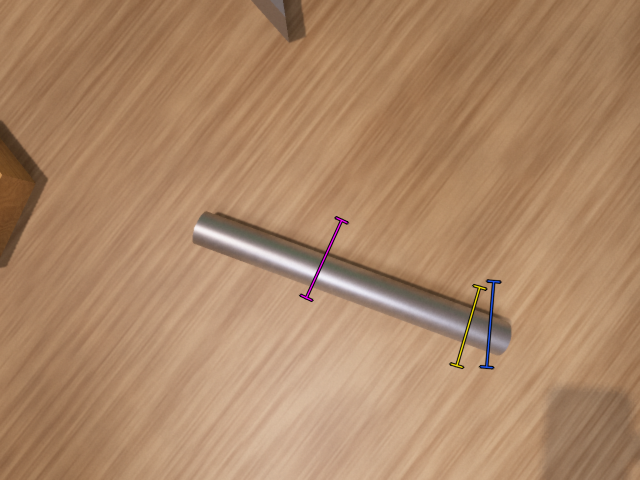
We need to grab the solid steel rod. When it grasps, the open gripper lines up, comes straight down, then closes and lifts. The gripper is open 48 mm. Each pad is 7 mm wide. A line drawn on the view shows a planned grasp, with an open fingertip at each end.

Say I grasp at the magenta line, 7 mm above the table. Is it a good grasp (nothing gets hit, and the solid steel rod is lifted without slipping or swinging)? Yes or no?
Yes
